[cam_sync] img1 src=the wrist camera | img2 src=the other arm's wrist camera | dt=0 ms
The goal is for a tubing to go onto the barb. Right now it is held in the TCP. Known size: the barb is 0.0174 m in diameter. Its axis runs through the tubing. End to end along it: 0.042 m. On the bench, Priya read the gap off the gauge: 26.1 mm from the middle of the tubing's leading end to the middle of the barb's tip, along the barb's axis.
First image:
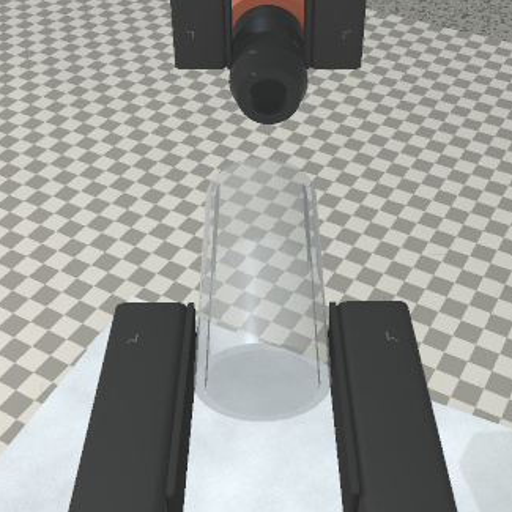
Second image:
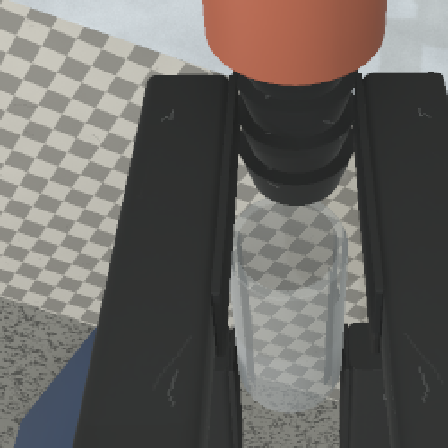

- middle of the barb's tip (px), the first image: [268, 97]
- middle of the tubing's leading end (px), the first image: [261, 199]
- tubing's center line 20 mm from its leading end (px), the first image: [261, 278]
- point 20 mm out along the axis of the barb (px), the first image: [270, 149]
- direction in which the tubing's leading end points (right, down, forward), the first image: [-0.02, -0.70, 0.72]
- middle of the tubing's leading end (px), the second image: [287, 244]
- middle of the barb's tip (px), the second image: [296, 171]
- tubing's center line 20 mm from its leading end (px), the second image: [288, 304]
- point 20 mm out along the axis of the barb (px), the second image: [297, 256]
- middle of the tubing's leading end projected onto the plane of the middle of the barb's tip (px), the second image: [285, 136]
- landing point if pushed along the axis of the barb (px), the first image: [260, 127]
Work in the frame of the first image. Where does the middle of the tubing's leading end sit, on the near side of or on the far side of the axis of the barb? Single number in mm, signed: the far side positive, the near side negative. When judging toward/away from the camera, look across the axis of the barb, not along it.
7.4
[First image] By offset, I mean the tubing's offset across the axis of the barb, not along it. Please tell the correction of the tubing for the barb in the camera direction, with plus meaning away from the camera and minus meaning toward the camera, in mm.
-7.4 mm
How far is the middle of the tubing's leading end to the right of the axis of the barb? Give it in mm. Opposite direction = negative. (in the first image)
-1.8
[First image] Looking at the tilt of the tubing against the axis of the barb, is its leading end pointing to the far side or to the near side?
near side
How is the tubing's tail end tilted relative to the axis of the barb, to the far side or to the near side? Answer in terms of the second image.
far side
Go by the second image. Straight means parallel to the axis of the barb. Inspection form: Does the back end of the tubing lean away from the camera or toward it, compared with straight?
The back end leans 6° away from the camera.
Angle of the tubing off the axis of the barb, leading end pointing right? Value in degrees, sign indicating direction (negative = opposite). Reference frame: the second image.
0
